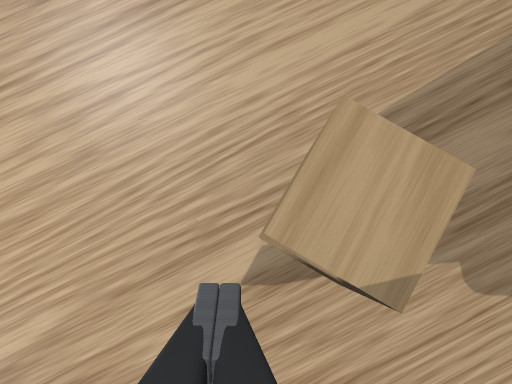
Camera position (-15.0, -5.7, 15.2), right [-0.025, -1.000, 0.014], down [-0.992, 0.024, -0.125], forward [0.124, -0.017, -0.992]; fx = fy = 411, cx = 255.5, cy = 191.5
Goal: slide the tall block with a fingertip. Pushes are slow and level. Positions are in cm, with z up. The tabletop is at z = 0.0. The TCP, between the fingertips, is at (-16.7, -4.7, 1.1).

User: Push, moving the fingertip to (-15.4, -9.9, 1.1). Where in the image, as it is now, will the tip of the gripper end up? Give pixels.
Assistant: (373, 253)

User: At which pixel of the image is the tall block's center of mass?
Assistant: (339, 212)

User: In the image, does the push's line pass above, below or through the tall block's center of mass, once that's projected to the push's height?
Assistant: Below it

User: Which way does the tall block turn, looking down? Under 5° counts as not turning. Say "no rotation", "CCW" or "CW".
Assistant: CCW

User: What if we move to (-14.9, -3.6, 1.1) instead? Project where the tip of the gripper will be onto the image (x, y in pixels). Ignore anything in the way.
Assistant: (188, 243)

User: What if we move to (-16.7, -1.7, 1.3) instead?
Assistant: (127, 299)

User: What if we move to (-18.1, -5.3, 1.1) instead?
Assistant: (239, 338)
